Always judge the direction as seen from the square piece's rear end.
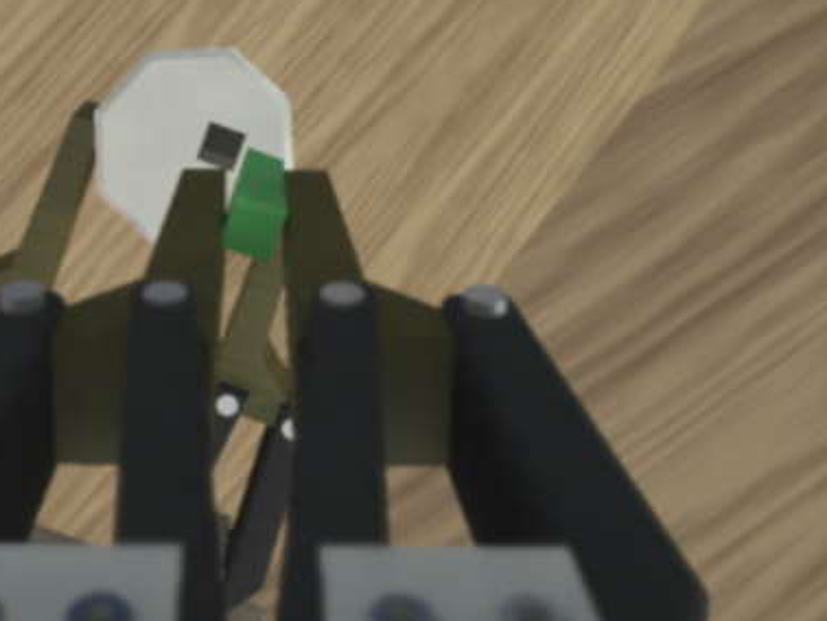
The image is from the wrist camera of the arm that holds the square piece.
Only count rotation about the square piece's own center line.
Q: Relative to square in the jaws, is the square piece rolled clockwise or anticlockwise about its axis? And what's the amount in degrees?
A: 19° clockwise
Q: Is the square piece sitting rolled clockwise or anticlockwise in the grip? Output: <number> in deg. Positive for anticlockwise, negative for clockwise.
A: -19
